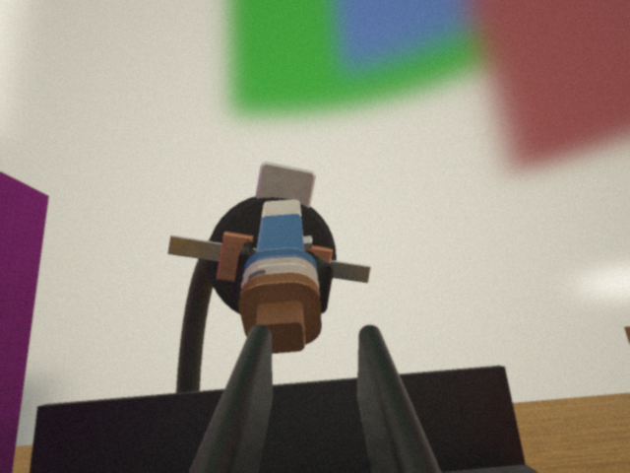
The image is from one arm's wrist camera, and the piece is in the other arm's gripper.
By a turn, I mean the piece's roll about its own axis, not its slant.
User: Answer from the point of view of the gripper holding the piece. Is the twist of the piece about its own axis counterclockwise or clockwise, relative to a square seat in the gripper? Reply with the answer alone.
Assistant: Clockwise

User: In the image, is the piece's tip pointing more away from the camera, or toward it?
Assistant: Toward

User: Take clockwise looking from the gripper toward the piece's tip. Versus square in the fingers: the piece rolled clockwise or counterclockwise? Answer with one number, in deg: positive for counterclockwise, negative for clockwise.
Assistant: -16
